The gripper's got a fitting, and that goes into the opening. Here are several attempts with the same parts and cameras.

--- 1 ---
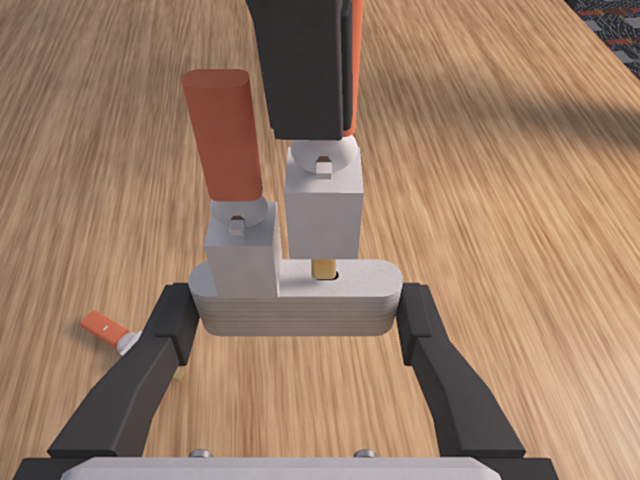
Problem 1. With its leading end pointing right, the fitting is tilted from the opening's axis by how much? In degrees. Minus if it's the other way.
0
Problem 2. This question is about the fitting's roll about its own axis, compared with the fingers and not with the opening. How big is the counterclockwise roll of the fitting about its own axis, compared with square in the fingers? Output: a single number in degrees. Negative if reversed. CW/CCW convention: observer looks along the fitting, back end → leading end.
6
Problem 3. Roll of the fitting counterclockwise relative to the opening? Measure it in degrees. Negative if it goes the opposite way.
-1
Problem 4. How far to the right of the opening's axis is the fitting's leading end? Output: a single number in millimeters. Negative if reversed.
-0.9
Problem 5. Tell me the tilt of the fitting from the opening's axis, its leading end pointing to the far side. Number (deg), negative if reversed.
0
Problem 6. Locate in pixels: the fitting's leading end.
(323,274)
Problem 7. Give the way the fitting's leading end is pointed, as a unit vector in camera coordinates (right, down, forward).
[0.00, 0.68, 0.73]
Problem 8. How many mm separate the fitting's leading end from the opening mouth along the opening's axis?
2.9 mm

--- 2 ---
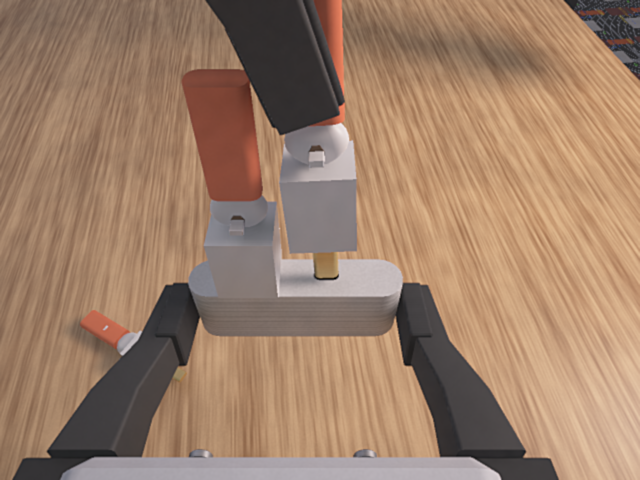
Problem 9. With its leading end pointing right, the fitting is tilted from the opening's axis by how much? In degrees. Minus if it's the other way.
4
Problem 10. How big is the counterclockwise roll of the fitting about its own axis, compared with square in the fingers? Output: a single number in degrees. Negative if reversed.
-5
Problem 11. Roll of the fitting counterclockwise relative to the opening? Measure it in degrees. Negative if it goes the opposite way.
0
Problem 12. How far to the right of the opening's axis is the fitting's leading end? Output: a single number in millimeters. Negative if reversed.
0.1
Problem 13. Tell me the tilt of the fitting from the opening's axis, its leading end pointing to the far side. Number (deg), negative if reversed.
-5
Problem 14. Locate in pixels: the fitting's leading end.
(326,273)
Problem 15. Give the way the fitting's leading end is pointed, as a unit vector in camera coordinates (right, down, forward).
[0.06, 0.74, 0.67]
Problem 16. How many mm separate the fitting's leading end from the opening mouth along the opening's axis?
2.4 mm

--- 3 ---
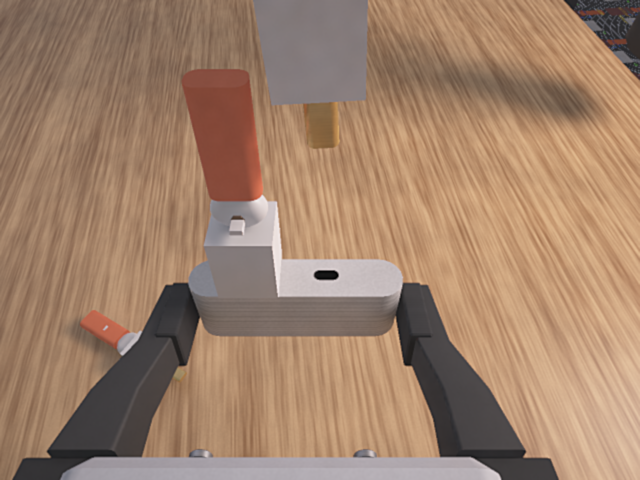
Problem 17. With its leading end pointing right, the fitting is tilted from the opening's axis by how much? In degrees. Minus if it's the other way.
4
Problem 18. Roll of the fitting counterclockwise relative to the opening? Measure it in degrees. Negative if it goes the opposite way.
0
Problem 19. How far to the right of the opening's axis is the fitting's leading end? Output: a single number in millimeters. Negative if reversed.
-1.2
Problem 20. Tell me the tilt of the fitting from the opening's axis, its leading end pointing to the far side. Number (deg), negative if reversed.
6
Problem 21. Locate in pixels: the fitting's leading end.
(323,143)
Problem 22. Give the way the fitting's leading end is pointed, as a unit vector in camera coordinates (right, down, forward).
[0.06, 0.61, 0.79]
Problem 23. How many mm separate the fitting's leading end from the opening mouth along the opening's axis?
49.2 mm

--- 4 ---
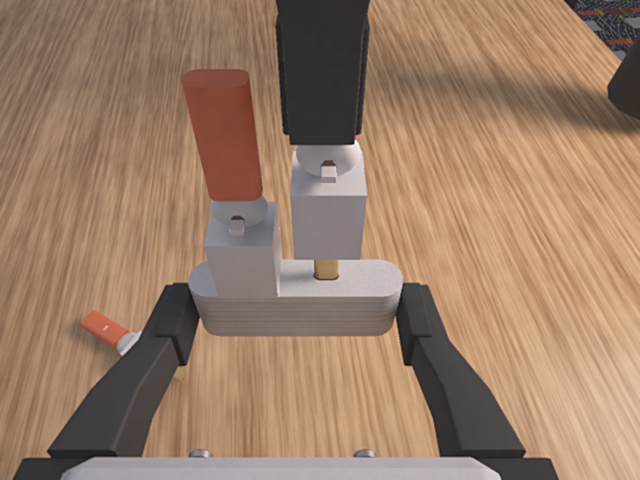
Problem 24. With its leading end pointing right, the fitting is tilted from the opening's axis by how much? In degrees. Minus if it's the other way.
0
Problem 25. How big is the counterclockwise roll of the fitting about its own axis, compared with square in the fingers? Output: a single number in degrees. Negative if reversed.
0
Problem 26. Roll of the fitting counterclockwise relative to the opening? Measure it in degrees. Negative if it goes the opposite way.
0
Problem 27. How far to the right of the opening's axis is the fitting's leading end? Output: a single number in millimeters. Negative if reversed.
0.0
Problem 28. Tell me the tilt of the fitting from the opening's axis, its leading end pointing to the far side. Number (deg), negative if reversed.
0
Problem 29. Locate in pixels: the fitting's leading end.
(326,274)
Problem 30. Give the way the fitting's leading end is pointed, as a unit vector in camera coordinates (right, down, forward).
[0.00, 0.68, 0.73]
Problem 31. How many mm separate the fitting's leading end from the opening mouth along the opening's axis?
0.1 mm
